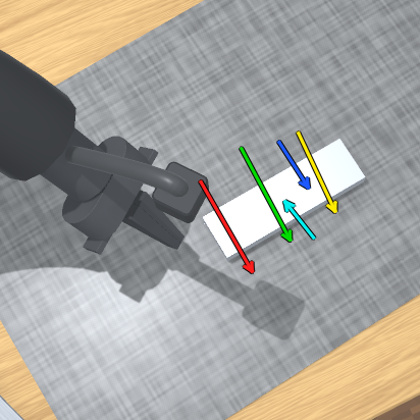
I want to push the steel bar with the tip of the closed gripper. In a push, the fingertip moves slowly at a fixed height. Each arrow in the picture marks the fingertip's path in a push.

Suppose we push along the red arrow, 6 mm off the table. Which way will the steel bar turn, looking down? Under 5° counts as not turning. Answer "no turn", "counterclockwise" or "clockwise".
counterclockwise
